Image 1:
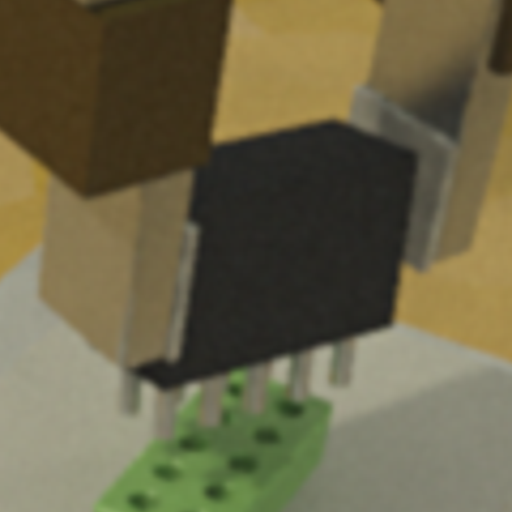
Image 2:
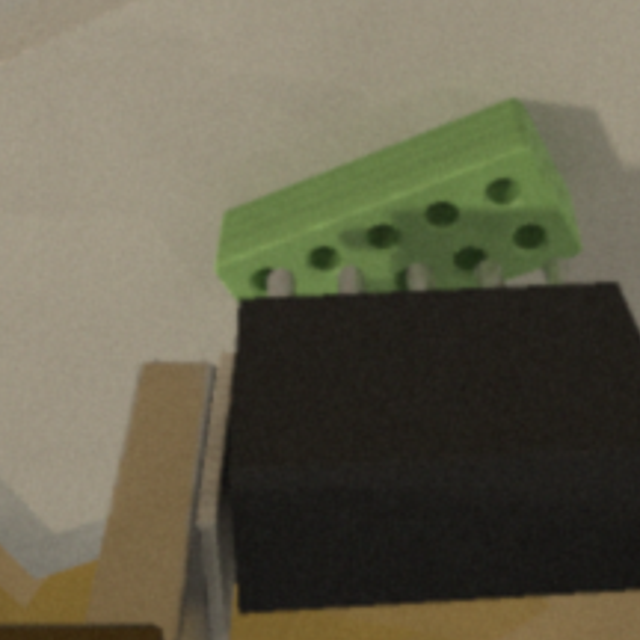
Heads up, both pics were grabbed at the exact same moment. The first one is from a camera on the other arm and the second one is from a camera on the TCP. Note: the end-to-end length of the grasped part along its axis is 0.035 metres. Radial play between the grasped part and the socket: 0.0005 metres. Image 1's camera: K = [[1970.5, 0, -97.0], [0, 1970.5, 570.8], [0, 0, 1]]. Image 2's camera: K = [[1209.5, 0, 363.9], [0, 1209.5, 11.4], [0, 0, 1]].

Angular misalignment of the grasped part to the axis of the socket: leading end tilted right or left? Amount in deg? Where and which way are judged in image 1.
Right, 3.6°

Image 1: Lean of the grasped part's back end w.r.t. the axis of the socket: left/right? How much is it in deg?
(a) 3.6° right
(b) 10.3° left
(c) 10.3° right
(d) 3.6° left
d

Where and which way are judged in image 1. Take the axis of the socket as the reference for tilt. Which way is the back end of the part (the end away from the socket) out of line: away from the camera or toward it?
Away from the camera

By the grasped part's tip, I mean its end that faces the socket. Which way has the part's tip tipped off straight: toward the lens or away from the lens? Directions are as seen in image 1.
Toward the lens, by 9.3°.

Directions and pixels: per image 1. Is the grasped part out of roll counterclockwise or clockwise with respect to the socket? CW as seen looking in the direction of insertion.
Clockwise

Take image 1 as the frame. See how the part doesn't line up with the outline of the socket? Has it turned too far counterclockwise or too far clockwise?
clockwise

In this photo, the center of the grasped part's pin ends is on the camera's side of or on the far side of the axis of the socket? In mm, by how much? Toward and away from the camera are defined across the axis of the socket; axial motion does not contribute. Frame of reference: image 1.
Far side, 2.4 mm

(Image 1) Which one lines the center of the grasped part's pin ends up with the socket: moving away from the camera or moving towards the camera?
Towards

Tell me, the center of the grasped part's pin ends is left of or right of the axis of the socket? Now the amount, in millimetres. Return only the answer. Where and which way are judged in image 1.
Right, 1.0 mm

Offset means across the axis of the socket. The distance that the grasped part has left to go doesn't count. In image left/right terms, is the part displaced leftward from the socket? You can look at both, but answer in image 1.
No
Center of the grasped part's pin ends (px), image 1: (235, 397)
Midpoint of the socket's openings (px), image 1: (218, 451)
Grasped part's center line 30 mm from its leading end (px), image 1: (257, 197)
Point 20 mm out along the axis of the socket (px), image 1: (239, 337)
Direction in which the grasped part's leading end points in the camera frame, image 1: [-0.01, 0.85, 0.53]
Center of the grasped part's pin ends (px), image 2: (419, 303)
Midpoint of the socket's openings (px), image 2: (397, 261)
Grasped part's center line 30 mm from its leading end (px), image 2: (453, 490)
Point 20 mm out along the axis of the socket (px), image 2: (401, 387)
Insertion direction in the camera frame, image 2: [0.00, -0.51, 0.86]
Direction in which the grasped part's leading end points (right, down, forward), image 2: [-0.07, -0.37, 0.93]
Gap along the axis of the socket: 8.3 mm
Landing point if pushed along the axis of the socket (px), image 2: (416, 254)
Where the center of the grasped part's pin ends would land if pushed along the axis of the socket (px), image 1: (226, 443)

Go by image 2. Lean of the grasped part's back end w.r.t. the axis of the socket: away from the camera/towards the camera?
Towards

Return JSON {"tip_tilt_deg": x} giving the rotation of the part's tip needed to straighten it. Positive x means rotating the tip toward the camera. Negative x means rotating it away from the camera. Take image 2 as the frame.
{"tip_tilt_deg": 9.0}

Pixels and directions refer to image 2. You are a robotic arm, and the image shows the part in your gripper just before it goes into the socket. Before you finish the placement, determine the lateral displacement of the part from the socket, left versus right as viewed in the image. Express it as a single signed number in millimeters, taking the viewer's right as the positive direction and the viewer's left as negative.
+2.4 mm

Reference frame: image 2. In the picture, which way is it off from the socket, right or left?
right
